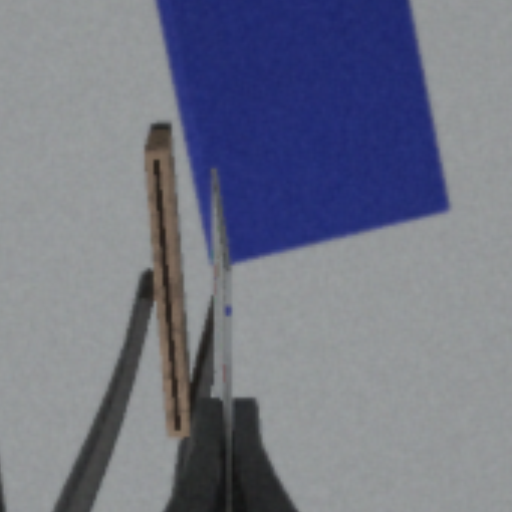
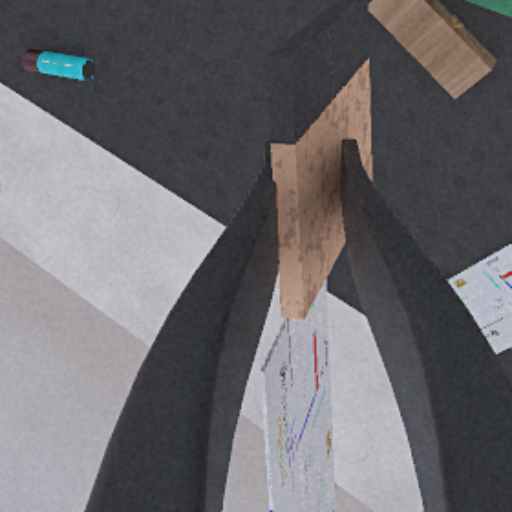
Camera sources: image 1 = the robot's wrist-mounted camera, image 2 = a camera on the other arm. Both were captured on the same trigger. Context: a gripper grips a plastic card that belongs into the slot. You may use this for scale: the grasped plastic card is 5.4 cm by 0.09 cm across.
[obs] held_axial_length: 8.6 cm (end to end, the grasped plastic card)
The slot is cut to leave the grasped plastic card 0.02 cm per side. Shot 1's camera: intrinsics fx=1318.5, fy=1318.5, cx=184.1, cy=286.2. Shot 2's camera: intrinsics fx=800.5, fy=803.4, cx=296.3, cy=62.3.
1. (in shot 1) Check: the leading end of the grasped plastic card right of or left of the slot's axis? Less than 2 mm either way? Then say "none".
Right
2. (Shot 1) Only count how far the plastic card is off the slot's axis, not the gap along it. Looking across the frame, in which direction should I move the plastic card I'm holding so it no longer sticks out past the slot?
To the left.
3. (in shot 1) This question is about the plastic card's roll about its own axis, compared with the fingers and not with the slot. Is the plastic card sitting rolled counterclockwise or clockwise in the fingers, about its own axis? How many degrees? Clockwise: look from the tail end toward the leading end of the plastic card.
0°
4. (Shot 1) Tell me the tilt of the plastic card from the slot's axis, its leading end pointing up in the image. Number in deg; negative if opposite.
0
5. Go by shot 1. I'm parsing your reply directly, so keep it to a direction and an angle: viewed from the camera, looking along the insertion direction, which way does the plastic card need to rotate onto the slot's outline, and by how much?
counterclockwise 3°
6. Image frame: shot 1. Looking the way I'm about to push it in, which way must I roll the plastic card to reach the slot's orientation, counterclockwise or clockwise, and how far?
Counterclockwise, 3°.
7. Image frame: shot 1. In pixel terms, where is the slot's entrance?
(167, 297)
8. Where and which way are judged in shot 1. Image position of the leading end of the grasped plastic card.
(215, 314)
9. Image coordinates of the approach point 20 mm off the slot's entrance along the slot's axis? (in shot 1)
(165, 323)
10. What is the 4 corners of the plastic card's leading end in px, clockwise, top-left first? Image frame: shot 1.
(211, 176), (216, 175), (219, 445), (214, 445)
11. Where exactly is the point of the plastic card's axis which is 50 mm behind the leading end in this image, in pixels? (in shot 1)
(222, 397)
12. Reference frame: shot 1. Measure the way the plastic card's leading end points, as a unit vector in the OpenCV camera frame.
[0.00, -0.22, 0.97]
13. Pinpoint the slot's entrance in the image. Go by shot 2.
(333, 246)
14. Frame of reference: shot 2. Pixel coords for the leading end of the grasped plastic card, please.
(296, 296)
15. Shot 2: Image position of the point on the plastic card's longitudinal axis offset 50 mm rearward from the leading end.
(306, 476)
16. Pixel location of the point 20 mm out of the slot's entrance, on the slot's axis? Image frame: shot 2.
(336, 325)
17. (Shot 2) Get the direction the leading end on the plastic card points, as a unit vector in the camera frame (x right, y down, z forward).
[-0.05, -0.96, -0.27]
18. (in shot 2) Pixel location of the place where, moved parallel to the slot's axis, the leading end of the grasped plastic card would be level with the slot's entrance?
(293, 243)
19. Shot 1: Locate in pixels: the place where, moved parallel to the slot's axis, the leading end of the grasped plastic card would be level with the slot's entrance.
(214, 297)
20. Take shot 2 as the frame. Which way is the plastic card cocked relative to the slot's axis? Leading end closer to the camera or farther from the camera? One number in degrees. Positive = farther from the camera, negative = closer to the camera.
0
